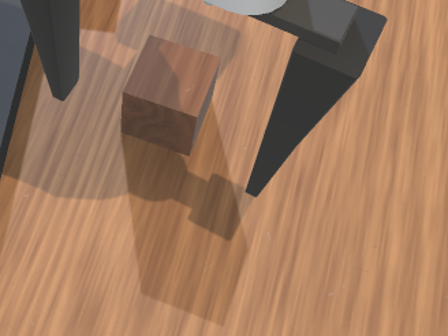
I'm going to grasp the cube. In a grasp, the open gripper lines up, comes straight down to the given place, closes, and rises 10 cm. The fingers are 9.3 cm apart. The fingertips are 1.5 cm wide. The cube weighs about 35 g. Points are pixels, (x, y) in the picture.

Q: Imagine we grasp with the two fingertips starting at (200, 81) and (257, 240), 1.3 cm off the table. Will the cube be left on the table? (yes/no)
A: yes
